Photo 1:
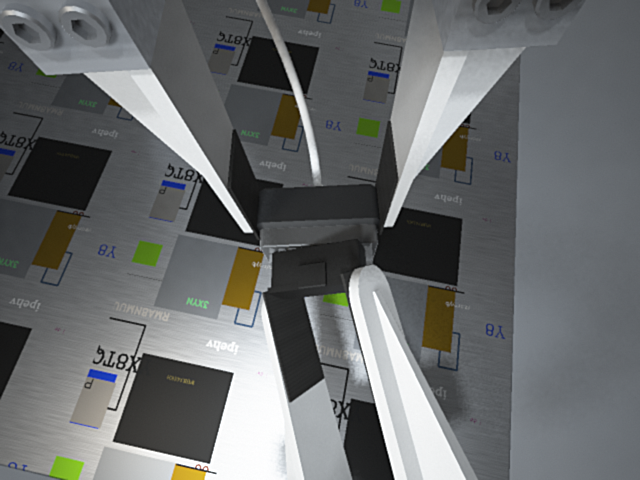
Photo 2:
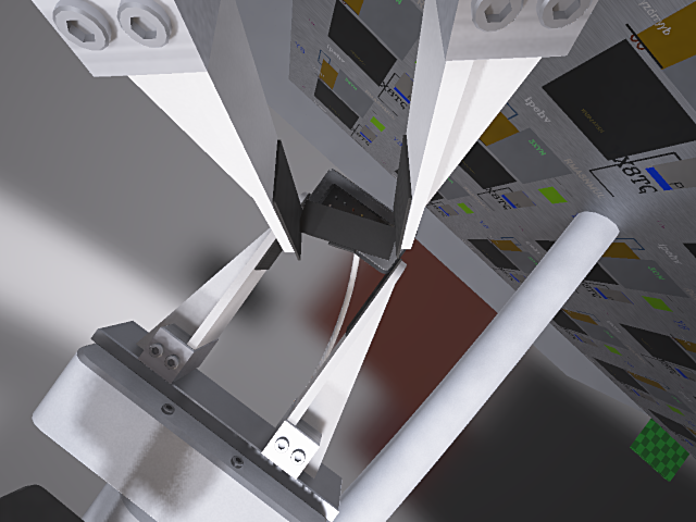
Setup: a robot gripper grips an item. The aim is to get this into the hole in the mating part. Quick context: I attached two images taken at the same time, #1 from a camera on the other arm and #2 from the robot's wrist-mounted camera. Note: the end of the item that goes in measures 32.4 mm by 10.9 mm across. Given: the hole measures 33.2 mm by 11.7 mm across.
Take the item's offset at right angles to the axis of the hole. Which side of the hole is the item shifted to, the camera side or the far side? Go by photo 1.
The camera side, 7 mm.

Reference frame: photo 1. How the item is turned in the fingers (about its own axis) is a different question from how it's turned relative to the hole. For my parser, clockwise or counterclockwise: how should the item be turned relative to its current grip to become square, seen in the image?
counterclockwise

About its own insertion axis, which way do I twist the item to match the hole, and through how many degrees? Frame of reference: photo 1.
Clockwise, through 18 degrees.

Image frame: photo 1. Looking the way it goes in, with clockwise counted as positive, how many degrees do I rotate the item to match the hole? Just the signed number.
+18

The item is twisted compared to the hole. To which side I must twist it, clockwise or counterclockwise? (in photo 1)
Clockwise
